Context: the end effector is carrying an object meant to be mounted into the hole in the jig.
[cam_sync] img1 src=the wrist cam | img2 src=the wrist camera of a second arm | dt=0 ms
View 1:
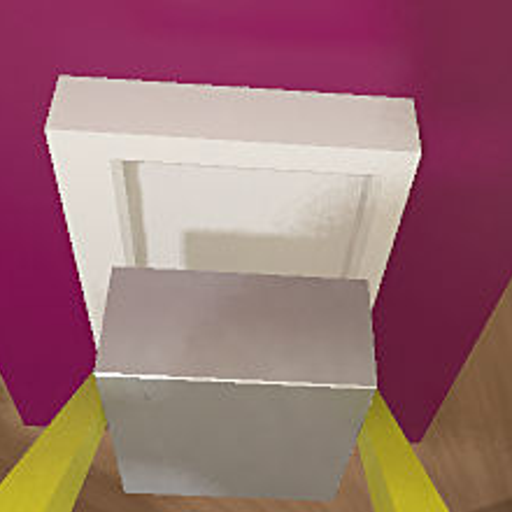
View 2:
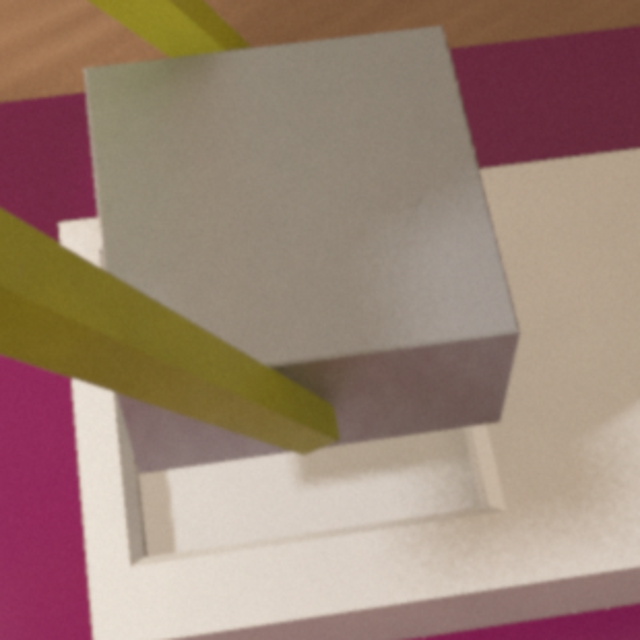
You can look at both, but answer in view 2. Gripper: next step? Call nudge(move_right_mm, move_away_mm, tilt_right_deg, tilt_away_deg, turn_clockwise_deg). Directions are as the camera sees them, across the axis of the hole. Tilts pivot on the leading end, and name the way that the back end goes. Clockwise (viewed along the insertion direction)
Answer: nudge(-0.9, 0.5, 0, 0, 0)
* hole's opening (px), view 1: [242, 264]
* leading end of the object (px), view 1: [236, 348]
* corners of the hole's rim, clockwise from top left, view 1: [120, 167], [373, 183], [333, 336], [142, 326]
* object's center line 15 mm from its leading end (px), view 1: [234, 406]
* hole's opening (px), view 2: [293, 373]
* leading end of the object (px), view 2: [295, 295]
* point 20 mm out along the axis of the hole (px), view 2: [289, 307]
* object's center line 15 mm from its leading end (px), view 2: [292, 235]
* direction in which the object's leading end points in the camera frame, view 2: [-0.01, 0.48, 0.88]
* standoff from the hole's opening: 24.0 mm
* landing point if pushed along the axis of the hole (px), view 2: [298, 375]
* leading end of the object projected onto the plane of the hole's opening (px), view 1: [240, 266]
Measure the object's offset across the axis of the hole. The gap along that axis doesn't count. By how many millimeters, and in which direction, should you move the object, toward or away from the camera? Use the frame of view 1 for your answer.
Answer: 0.8 mm toward the camera
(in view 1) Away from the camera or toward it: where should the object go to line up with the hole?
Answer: Toward it
